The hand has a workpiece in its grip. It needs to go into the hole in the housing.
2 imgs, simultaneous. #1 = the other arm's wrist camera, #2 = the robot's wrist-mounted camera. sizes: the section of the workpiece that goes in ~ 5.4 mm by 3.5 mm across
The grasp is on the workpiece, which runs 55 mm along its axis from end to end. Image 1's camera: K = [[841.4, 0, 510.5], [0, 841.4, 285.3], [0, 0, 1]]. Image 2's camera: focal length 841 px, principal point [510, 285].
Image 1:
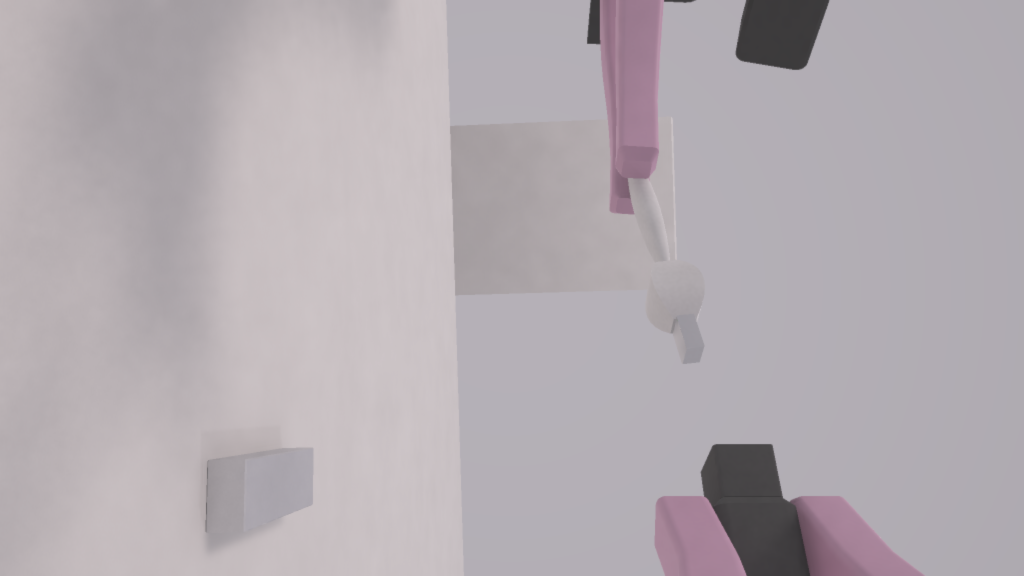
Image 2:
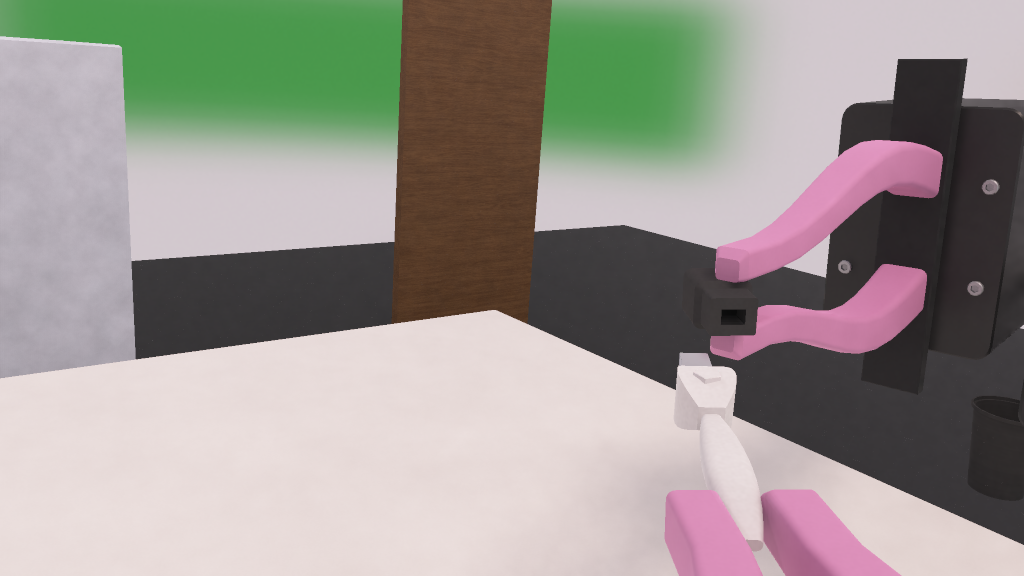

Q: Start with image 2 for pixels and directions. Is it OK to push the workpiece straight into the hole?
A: Not yet. Swing the workpiece's tail end 4° right and 7° up in the image, pivoting on its leading end. Move the workpiece 15.5 mm right. Then slide it straight in.
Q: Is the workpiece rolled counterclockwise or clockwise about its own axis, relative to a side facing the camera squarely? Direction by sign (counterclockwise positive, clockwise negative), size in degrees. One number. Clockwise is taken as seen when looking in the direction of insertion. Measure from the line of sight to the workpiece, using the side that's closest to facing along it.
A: -20
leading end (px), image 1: [693, 355]
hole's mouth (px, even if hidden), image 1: [735, 459]
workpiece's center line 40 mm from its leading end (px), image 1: [645, 206]
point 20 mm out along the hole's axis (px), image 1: [716, 348]
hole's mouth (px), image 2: [733, 317]
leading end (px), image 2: [692, 360]
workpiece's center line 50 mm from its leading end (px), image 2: [743, 522]
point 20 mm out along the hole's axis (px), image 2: [759, 345]
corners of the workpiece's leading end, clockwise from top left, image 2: [679, 352], [707, 352], [705, 368], [678, 368]
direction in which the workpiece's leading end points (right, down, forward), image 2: [0.05, -0.38, 0.92]
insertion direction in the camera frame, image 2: [-0.01, -0.26, 0.97]
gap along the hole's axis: 28.0 mm
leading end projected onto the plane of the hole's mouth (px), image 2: [665, 318]
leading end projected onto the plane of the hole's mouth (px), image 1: [714, 497]
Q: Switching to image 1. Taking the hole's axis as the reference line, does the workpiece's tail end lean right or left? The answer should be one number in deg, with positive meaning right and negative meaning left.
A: -8
